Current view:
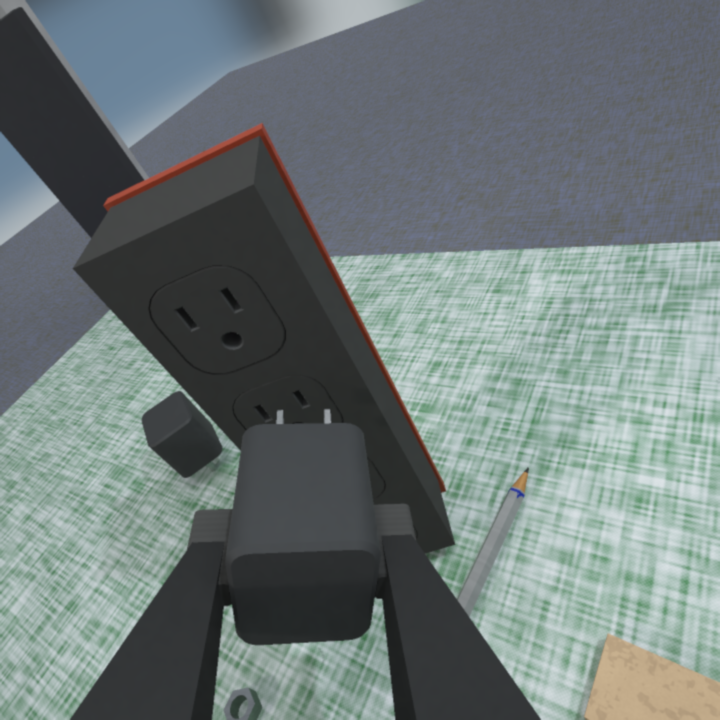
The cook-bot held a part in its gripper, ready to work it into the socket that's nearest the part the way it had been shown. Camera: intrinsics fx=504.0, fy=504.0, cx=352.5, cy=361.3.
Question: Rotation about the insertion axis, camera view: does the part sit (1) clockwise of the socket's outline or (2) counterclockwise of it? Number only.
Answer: 1

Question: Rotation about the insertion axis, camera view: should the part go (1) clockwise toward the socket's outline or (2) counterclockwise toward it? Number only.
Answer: 2

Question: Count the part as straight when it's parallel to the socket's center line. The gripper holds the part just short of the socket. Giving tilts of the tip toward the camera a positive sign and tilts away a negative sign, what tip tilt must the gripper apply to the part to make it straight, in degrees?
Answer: +6°

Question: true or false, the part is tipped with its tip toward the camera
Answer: false

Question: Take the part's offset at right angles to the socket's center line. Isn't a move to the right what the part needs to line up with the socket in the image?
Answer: No

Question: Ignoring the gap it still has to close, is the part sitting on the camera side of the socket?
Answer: Yes
